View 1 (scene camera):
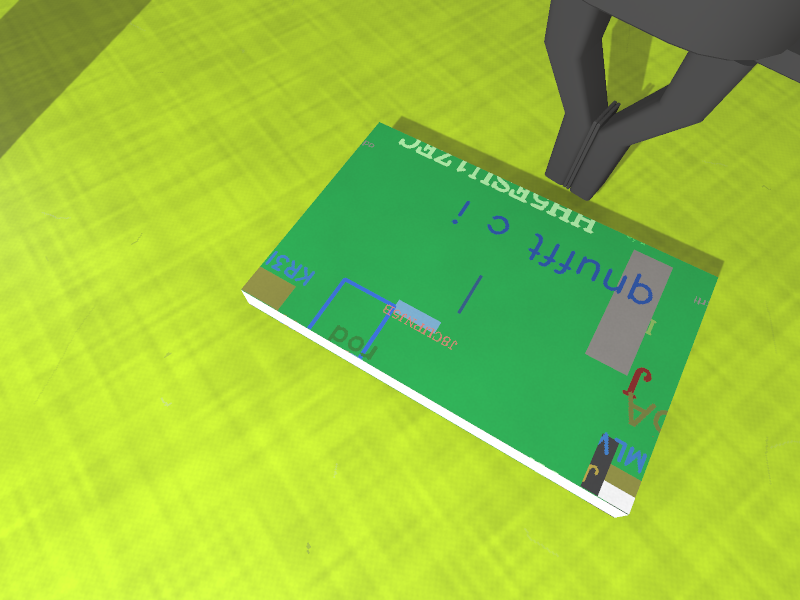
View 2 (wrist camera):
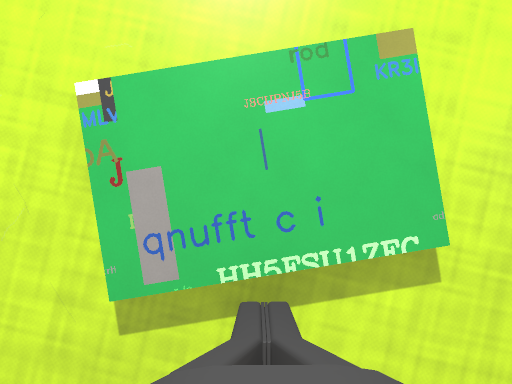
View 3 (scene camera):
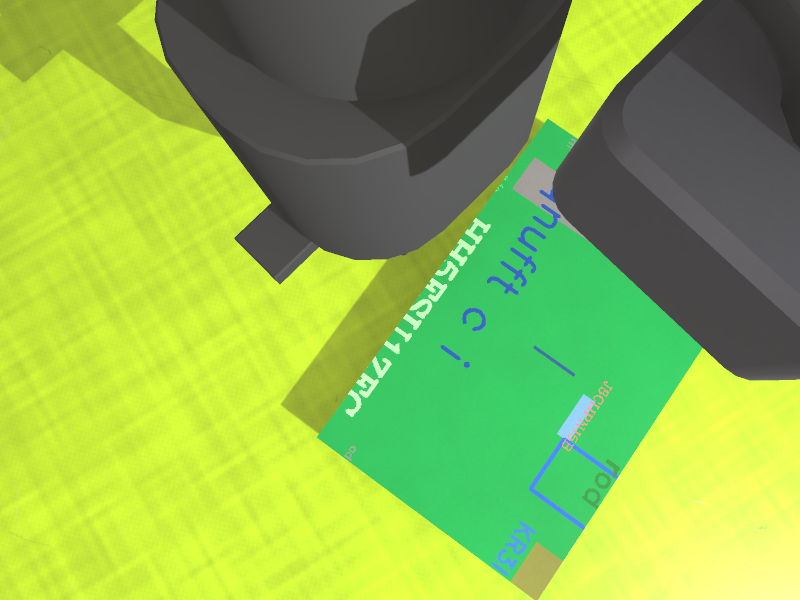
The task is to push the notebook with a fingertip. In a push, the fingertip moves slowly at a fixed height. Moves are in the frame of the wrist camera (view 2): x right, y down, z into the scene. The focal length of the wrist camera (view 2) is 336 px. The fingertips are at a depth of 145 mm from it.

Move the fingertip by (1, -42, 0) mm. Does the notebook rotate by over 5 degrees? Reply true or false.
false

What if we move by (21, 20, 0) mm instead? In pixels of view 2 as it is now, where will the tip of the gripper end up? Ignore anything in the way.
(312, 366)

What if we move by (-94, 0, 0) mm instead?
(47, 319)

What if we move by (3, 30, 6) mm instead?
(271, 381)
